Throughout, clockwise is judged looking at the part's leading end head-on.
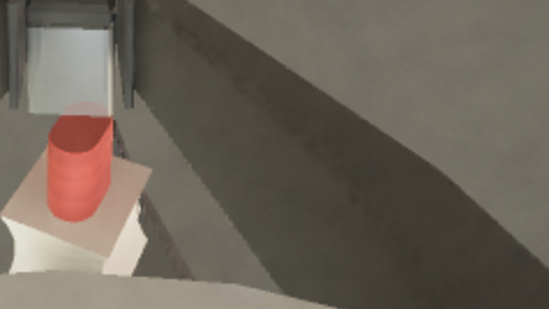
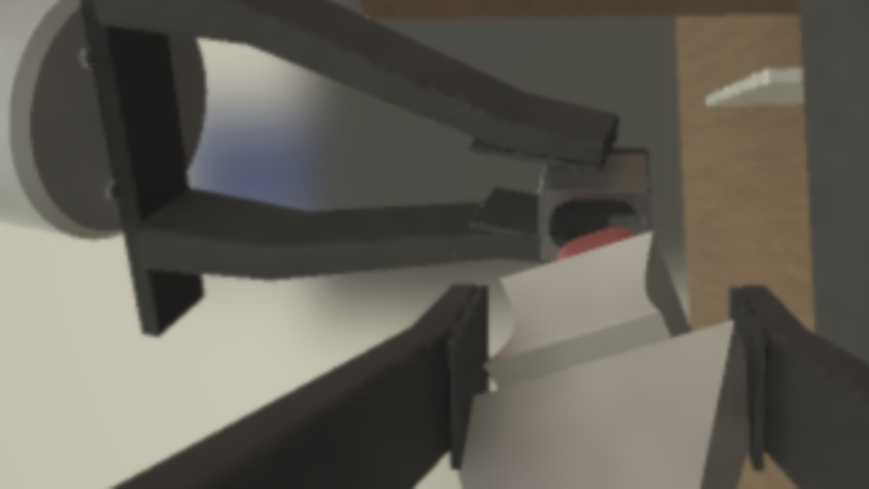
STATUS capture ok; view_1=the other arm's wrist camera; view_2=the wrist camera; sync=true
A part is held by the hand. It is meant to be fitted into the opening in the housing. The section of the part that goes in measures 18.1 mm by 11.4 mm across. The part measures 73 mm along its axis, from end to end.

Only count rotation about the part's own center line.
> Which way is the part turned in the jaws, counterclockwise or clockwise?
Clockwise
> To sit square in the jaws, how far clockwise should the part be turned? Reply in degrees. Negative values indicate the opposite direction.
-20
